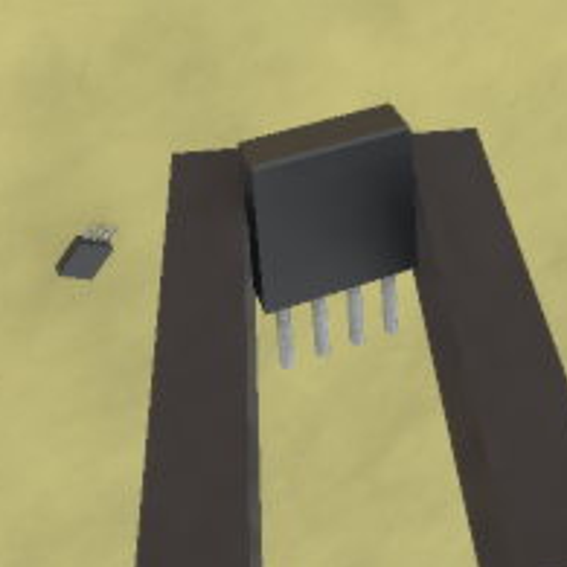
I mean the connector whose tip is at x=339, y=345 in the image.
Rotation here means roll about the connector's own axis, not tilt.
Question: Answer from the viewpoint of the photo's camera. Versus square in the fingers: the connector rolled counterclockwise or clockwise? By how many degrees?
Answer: Counterclockwise, 16°
